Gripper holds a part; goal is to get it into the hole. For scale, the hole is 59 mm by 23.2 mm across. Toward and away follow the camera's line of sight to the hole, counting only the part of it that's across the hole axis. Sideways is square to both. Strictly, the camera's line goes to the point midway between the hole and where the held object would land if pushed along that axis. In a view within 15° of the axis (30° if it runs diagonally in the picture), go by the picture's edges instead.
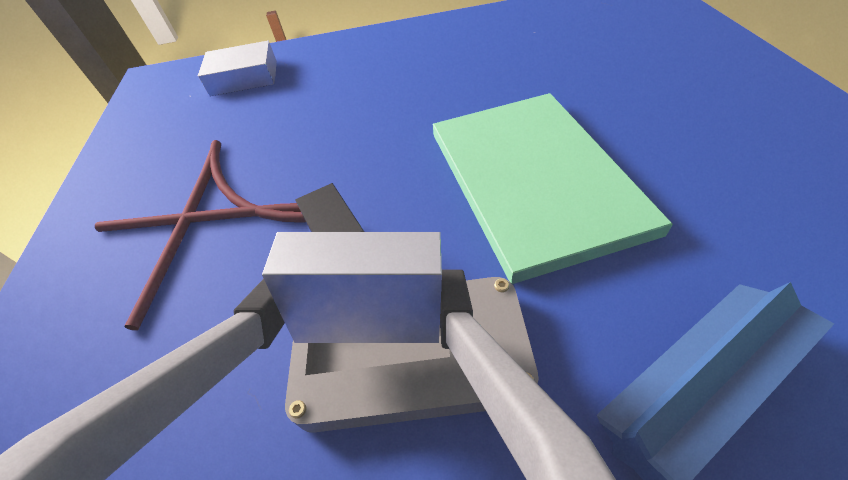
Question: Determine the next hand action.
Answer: Swing the part's upper end 7 degrees left, pivoting on its bottom. Twist it 5 degrees counterclockwise, as seen from its upper end. Then slide it straight in.

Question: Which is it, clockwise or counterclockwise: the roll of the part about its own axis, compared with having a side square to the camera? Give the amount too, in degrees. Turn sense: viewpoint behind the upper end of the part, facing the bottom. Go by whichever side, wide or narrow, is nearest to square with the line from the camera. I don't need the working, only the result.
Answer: 15 degrees clockwise
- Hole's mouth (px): (376, 339)
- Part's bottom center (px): (369, 322)
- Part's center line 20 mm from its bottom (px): (363, 292)
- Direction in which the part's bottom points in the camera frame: [0.00, 0.68, 0.73]

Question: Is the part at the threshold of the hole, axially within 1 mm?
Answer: No
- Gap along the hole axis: 15.9 mm
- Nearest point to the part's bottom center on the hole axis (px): (369, 321)
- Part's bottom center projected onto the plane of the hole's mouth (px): (377, 340)
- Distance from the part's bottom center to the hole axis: 0.3 mm
